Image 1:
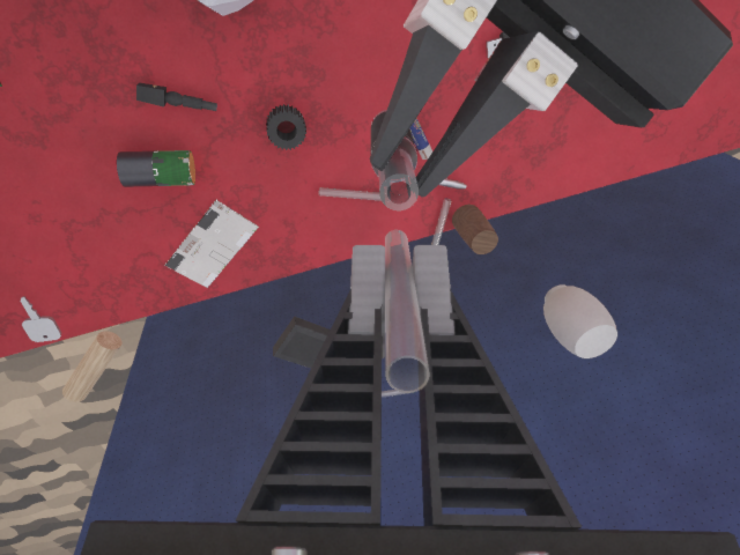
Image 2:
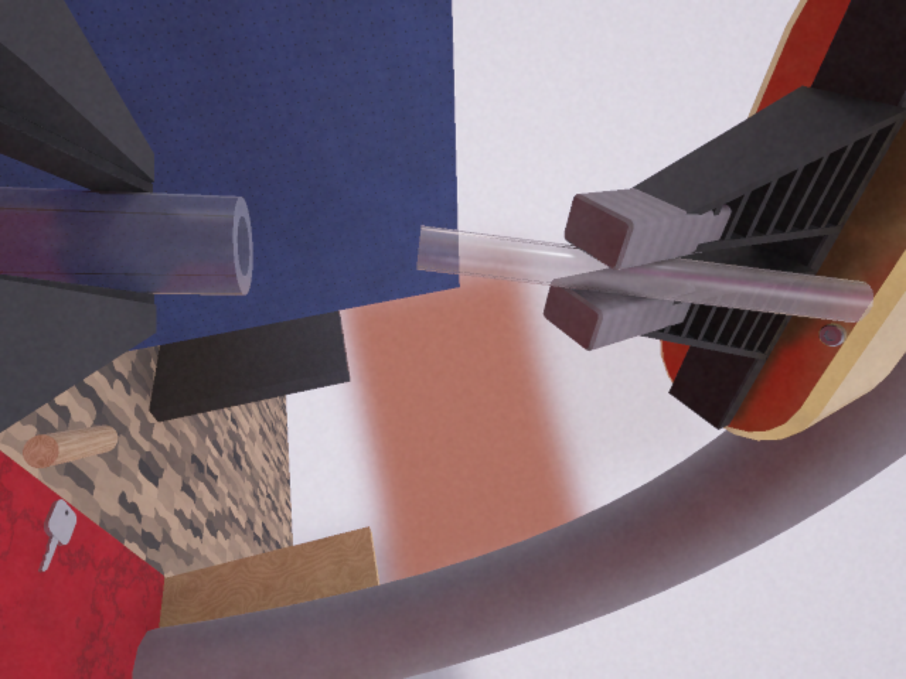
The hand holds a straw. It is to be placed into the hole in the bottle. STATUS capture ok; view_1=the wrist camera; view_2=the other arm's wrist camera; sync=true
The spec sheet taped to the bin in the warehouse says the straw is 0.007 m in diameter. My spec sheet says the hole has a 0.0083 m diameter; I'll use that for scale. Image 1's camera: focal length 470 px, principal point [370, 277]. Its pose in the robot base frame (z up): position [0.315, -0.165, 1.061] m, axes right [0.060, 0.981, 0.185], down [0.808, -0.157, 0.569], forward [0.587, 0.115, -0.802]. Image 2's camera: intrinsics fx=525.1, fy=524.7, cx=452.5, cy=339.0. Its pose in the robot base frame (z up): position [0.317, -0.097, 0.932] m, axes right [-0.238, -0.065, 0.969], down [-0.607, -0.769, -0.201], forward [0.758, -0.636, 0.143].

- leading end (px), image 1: [396, 240]
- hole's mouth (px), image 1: [399, 192]
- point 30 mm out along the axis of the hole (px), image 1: [404, 230]
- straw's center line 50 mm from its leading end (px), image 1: [402, 310]
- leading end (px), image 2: [419, 247]
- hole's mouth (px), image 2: [243, 246]
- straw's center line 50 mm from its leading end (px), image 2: [719, 285]
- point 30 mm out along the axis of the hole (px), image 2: [454, 251]
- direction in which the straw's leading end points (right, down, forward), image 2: [-0.99, -0.11, -0.06]
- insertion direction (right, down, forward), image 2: [-0.98, 0.01, -0.19]
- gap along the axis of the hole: 25.4 mm
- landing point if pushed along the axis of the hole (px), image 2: [251, 243]
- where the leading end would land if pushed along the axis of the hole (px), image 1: [392, 208]

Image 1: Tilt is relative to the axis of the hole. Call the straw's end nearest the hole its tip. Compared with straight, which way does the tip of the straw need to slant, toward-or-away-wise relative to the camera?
Toward the camera

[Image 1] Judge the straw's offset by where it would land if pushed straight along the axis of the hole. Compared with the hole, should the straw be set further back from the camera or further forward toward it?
Further forward

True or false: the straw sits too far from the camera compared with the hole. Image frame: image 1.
True

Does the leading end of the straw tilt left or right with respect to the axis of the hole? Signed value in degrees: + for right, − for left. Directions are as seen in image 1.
0

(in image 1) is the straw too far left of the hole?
yes

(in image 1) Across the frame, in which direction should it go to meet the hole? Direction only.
right
